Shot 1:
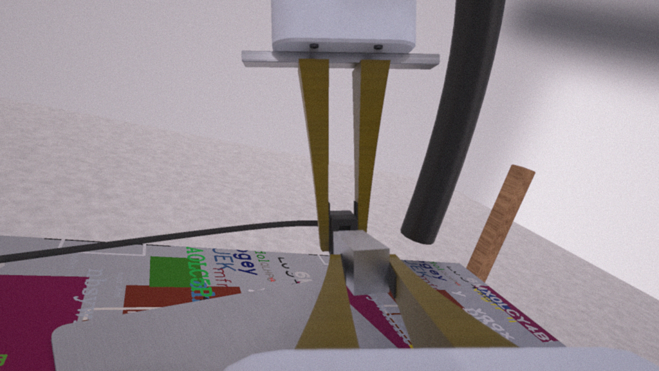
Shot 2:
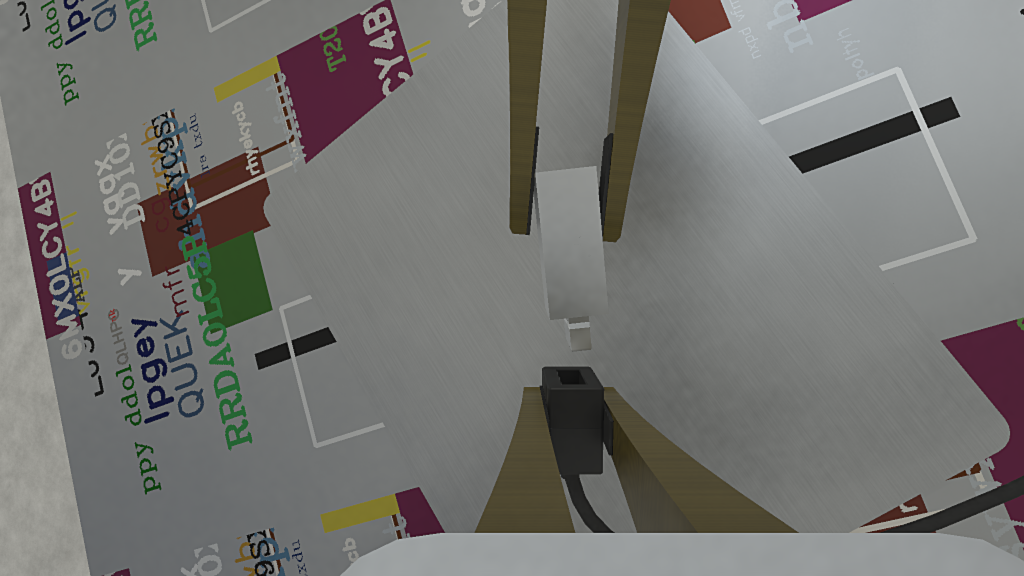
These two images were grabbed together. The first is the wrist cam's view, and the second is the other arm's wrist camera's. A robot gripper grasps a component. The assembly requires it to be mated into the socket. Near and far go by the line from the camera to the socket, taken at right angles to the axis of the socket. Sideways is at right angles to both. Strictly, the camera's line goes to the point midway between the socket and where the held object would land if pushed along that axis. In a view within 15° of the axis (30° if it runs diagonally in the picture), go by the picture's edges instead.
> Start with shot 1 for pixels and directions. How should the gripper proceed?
Tilt the component's rear end 7 degrees left, pivoting on its tip. Move the component 1.5 mm right and 1.2 mm farther from the camera. Then slide it straight in.
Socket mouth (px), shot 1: (344, 240)
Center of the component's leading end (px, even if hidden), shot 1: (343, 244)
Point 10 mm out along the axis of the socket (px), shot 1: (347, 245)
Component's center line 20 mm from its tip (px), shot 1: (353, 254)
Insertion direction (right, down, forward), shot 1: [-0.09, -0.14, 0.99]
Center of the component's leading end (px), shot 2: (578, 344)
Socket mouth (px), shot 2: (571, 376)
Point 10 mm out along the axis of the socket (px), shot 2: (571, 342)
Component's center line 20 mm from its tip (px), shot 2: (571, 275)
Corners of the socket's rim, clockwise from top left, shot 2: (556, 369), (579, 369), (586, 384), (562, 384)
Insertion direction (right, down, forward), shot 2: [0.00, 0.99, 0.10]
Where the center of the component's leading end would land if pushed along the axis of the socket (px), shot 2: (577, 376)
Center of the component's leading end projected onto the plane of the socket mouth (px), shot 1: (341, 239)
